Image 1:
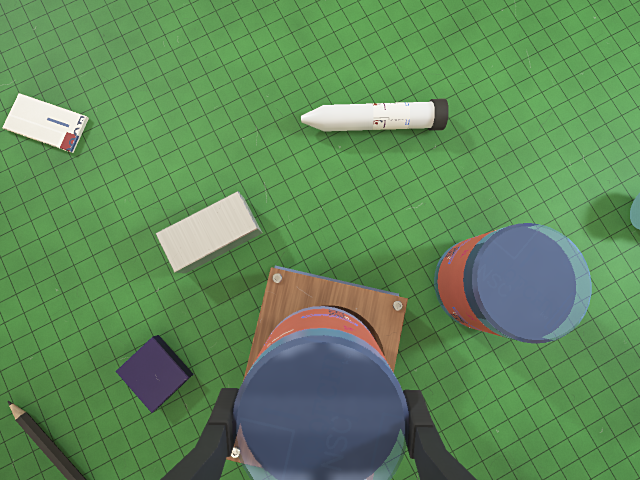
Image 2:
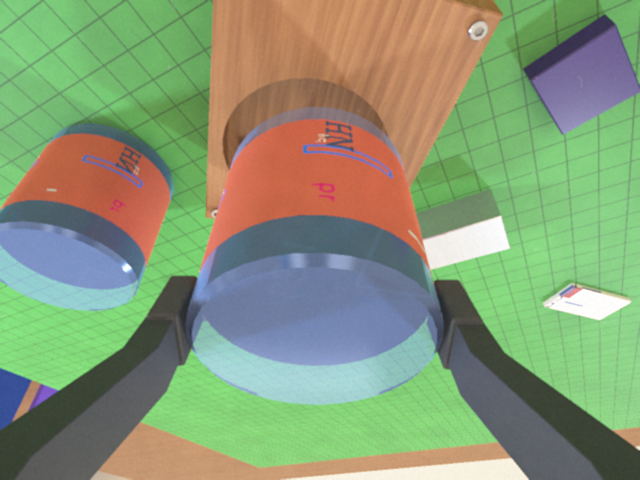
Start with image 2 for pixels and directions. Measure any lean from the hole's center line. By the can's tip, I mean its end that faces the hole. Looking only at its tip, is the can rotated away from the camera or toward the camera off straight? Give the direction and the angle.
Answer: Away from the camera, 6°
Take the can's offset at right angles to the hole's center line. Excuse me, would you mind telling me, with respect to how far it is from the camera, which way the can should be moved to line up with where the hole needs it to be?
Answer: Nearer the camera
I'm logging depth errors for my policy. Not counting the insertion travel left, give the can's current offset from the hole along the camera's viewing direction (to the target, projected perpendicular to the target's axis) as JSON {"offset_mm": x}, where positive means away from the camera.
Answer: {"offset_mm": 1.4}
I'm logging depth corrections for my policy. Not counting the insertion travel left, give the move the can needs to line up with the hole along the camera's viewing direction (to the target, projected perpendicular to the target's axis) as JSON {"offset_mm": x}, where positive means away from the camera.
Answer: {"offset_mm": -1.4}
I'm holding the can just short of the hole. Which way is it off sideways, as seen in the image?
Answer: Right.
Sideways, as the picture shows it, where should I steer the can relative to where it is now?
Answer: Further left
